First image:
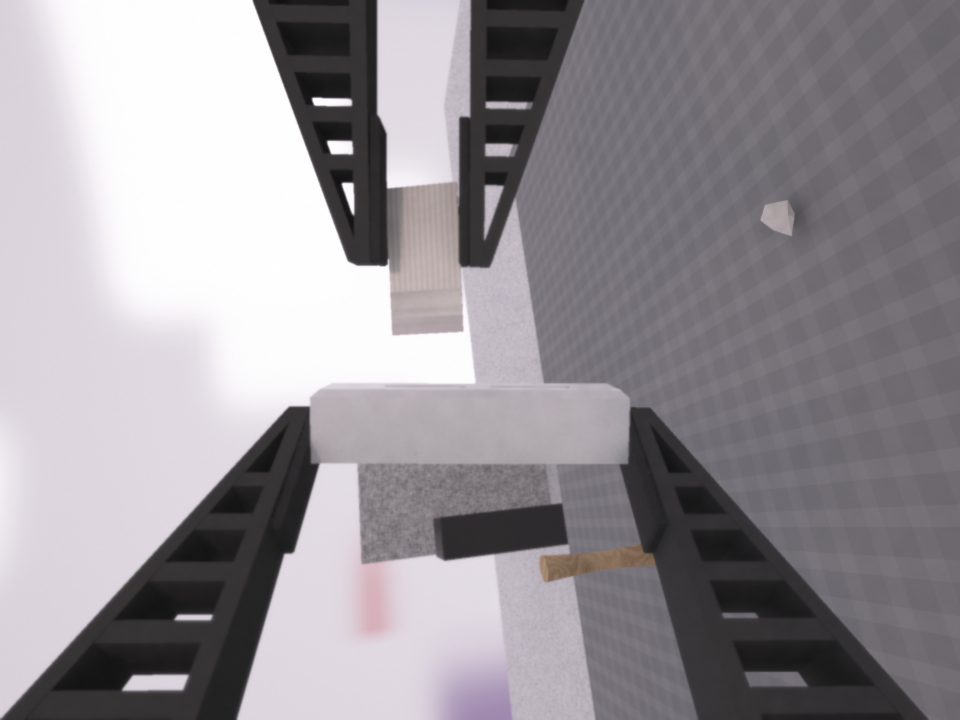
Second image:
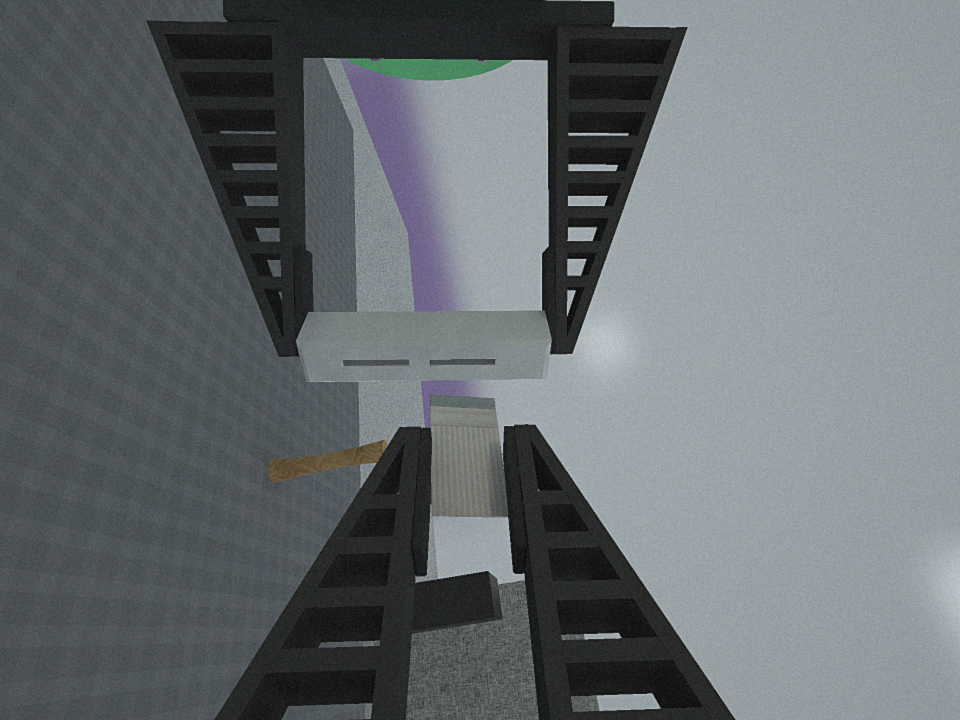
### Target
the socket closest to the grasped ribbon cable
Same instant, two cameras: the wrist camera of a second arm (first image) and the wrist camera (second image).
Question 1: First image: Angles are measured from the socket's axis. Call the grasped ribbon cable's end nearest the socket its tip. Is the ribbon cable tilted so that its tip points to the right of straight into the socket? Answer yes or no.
yes

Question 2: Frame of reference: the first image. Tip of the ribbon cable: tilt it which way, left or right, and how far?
2° to the left

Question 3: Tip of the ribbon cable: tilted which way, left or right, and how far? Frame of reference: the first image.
2° to the right

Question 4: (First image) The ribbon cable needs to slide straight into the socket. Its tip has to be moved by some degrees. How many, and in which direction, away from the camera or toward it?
5 degrees, away from the camera.

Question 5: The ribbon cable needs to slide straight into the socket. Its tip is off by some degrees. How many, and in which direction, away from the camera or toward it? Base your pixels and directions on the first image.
5 degrees, toward the camera.

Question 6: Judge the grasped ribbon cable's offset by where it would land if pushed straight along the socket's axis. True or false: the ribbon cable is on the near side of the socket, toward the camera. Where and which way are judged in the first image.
False

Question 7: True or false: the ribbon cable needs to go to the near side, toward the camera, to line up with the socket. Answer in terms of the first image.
True
